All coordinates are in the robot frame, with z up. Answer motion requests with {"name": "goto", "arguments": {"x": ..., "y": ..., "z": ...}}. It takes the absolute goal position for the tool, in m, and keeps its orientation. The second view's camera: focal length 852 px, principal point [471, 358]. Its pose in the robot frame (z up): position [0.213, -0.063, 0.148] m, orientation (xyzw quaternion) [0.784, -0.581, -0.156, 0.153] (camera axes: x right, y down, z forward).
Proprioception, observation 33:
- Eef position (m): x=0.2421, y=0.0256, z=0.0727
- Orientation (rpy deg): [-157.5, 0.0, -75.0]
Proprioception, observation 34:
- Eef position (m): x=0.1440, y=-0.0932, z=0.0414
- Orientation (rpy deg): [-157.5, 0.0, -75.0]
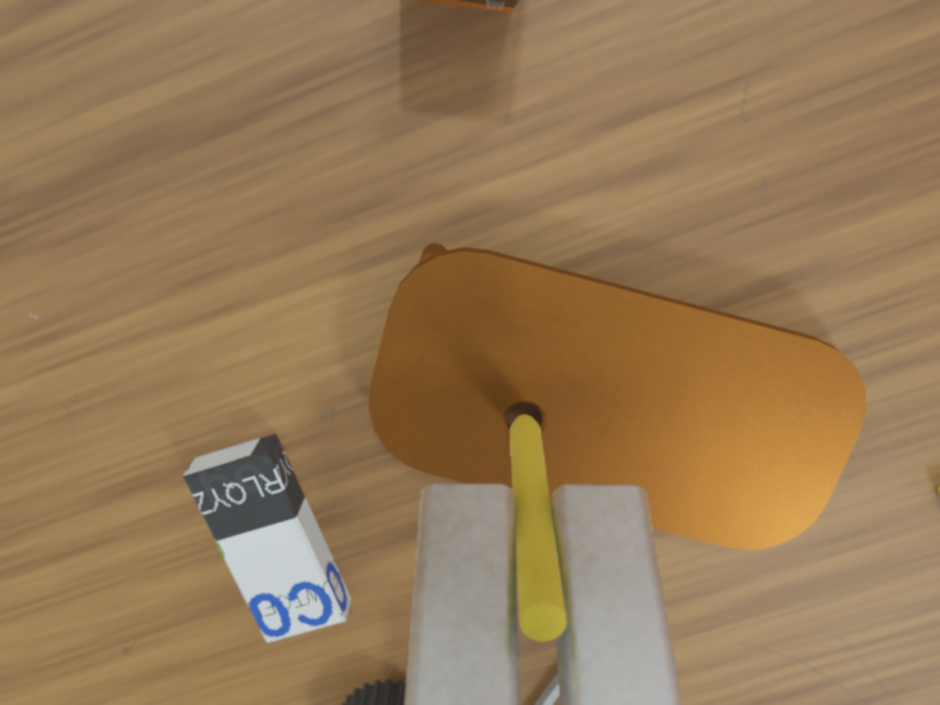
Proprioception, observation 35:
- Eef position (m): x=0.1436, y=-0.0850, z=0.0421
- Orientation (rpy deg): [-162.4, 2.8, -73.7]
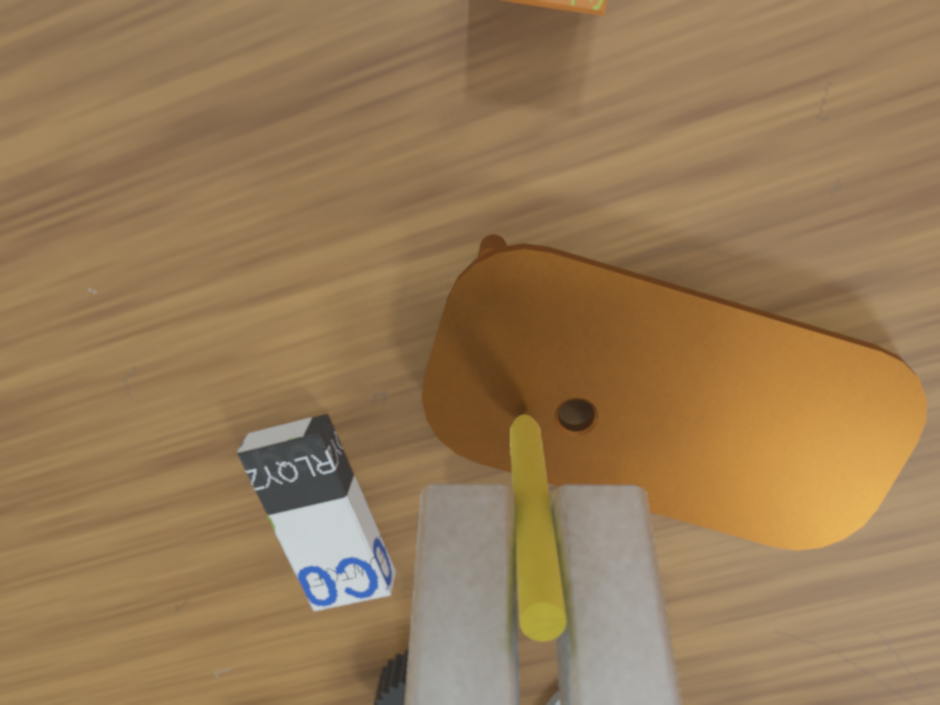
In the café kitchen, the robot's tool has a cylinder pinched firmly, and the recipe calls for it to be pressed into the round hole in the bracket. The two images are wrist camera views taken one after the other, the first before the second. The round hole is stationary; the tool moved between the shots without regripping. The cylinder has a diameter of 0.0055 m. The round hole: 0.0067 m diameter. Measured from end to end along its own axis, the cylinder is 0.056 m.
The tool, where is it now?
x=0.1436, y=-0.0850, z=0.0421
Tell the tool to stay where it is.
{"name": "goto", "arguments": {"x": 0.1436, "y": -0.0850, "z": 0.0421}}
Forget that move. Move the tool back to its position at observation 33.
{"name": "goto", "arguments": {"x": 0.2421, "y": 0.0256, "z": 0.0727}}
